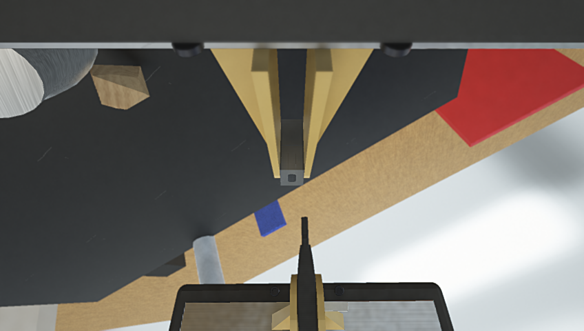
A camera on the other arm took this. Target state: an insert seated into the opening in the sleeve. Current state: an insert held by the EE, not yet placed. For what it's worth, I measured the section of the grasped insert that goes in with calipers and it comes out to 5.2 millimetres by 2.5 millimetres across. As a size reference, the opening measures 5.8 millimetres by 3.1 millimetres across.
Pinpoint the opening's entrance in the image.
(292, 178)
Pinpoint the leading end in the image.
(304, 219)
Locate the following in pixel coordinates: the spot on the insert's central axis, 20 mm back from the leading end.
(306, 277)
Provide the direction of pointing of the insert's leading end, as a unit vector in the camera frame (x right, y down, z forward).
[0.00, -0.82, 0.57]
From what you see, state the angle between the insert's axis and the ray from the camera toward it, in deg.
67.1 degrees
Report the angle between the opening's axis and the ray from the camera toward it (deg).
60.4 degrees
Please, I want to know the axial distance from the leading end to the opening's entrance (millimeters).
13.1 mm
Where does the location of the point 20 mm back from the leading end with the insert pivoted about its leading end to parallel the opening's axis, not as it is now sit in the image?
(306, 277)
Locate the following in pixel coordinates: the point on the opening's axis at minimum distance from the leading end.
(292, 211)
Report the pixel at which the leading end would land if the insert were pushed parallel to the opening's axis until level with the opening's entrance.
(303, 187)
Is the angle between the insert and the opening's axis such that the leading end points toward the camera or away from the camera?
Away
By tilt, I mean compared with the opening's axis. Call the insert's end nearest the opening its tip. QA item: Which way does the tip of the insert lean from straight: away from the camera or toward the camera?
The tip leans 2.3° away from the camera.
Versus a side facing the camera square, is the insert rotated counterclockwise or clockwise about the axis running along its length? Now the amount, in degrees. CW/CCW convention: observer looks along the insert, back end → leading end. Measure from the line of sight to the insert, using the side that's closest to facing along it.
Can't tell exactly from this view: probably between 7.0 degrees clockwise and 26.0 degrees counterclockwise. I'd look again from closer, or from another side.
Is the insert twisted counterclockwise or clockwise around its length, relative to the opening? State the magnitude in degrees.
Unclear from this view: probably between 8.0 degrees clockwise and 25.0 degrees counterclockwise. I'd look again from closer, or from another side.
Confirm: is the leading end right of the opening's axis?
Yes
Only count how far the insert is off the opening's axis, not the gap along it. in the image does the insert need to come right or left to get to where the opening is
left
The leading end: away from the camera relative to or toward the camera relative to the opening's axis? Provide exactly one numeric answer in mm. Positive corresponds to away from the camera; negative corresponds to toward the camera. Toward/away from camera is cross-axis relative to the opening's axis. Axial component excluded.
+7.8
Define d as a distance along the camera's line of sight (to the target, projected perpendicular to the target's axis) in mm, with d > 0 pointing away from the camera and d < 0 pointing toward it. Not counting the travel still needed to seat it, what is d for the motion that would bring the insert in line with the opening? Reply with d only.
-7.8
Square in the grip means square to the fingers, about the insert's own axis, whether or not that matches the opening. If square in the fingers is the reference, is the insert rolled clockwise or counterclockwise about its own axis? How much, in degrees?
Unclear from this view: somewhere between 12.0 degrees clockwise and 21.0 degrees counterclockwise. I'd look again from closer, or from another side.
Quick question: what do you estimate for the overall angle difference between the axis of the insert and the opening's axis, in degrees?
2.3 degrees
